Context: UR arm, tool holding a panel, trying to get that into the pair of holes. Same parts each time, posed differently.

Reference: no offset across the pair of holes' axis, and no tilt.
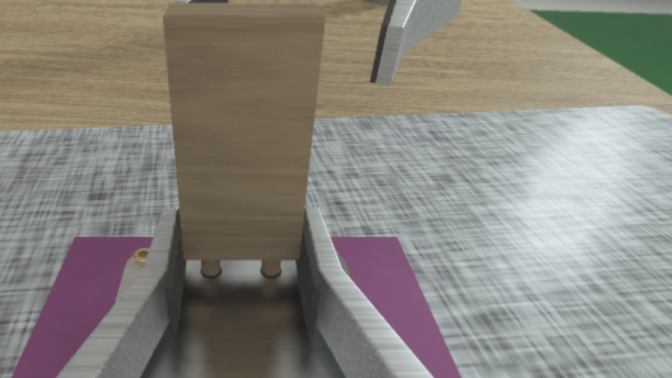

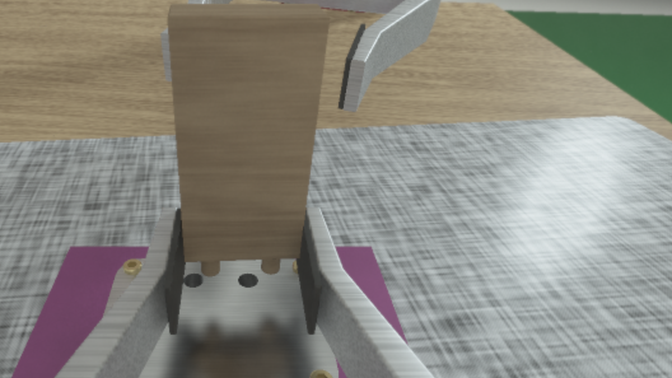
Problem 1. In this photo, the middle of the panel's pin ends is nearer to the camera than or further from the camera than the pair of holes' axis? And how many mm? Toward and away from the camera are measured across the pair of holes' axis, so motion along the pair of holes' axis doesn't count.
8.3 mm nearer
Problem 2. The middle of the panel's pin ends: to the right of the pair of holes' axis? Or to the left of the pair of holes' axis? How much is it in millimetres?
6.6 mm right
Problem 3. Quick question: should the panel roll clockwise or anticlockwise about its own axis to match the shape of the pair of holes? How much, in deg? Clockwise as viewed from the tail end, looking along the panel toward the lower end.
3.5 degrees clockwise
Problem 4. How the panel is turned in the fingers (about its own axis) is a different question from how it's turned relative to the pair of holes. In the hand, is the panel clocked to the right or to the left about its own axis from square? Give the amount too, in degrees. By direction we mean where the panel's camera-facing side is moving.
3.5 degrees right
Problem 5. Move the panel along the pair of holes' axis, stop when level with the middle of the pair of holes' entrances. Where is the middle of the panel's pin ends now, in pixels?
[240, 297]
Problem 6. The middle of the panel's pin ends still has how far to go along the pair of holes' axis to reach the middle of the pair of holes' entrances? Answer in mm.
12.4 mm

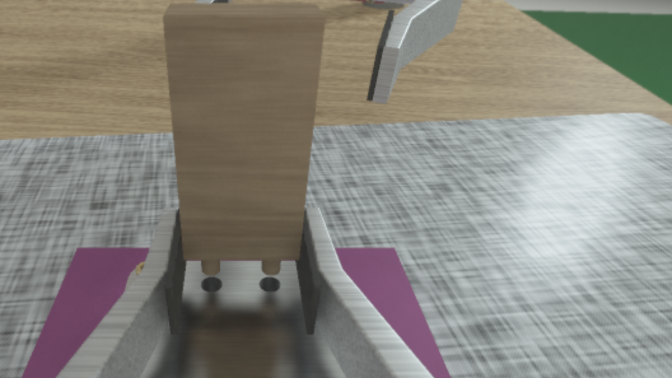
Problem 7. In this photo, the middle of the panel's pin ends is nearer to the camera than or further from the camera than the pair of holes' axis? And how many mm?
0.2 mm further
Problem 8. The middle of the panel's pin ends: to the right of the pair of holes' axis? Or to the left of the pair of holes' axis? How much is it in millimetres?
0.0 mm
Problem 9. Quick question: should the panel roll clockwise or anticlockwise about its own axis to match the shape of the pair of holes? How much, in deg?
0.0 degrees
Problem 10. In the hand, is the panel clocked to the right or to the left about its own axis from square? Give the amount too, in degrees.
0.0 degrees
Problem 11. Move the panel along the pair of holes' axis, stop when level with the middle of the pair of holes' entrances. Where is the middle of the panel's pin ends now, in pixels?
[240, 284]
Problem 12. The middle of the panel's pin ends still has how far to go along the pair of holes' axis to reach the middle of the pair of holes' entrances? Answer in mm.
6.0 mm

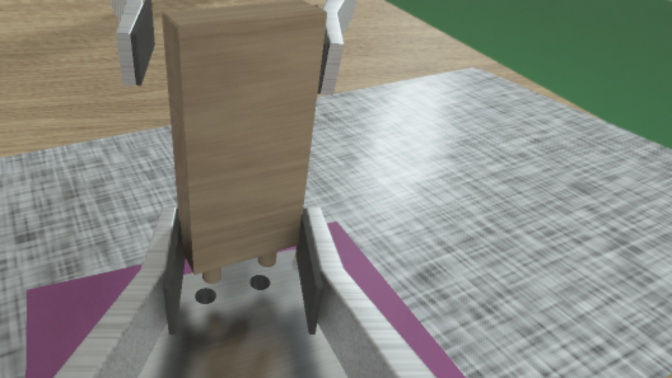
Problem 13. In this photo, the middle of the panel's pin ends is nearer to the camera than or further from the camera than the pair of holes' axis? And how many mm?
0.1 mm nearer
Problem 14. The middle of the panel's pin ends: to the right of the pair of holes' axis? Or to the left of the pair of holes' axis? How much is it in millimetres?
2.1 mm right
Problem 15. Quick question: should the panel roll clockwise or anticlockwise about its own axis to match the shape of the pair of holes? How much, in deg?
3.7 degrees clockwise
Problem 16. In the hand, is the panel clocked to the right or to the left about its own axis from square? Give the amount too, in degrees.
22.9 degrees right
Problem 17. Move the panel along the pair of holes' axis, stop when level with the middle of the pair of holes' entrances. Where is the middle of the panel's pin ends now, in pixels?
[239, 289]
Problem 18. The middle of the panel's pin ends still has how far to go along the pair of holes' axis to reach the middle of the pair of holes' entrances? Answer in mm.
9.0 mm

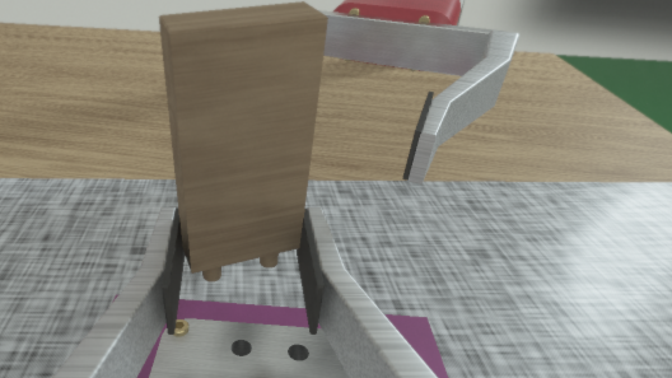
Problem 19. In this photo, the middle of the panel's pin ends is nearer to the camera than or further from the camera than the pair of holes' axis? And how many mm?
8.6 mm further
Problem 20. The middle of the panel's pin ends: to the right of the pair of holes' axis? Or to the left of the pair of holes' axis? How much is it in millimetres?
10.5 mm left
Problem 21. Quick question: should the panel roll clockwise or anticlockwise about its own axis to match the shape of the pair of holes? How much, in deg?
23.5 degrees clockwise
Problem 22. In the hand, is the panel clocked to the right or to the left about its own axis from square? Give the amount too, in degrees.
17.8 degrees right
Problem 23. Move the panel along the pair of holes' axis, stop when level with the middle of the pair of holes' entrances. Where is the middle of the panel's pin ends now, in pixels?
[239, 329]
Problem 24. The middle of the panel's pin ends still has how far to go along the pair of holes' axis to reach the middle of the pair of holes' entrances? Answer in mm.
26.9 mm

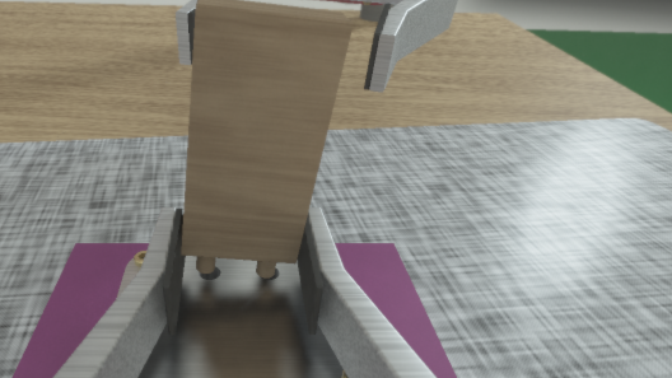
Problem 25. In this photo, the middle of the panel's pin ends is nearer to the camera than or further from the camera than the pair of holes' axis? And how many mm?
2.1 mm nearer
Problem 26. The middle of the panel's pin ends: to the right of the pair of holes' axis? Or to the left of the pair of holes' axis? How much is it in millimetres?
1.3 mm left
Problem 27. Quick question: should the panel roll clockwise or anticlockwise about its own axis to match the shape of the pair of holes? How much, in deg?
0.9 degrees clockwise
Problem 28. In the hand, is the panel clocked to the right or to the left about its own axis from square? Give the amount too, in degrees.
0.9 degrees right
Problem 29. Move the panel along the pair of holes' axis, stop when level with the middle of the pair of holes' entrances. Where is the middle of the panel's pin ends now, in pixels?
[235, 277]
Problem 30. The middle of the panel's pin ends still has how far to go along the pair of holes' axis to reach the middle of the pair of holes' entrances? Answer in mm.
2.6 mm
